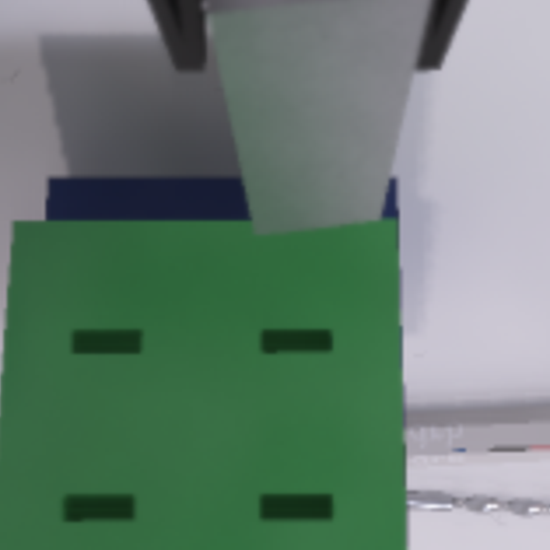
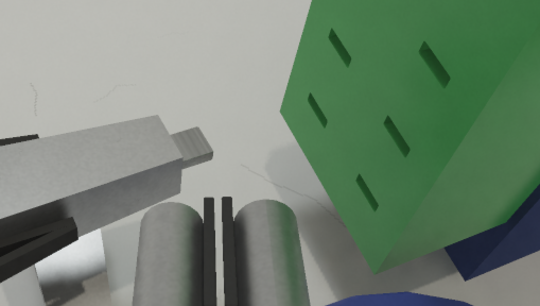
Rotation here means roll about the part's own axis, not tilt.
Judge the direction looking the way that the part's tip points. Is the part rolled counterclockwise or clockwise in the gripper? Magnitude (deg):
counterclockwise, 8°
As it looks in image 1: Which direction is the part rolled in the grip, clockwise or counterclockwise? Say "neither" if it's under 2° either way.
counterclockwise
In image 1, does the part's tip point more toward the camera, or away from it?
away
